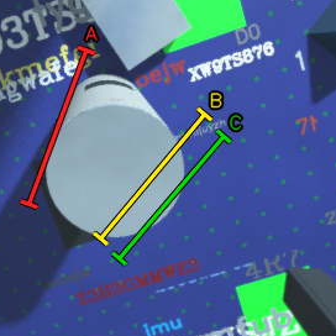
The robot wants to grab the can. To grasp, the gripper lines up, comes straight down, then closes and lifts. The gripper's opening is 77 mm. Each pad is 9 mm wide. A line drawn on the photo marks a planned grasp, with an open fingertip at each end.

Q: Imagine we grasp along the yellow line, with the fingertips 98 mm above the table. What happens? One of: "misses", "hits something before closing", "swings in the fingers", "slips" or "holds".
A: slips
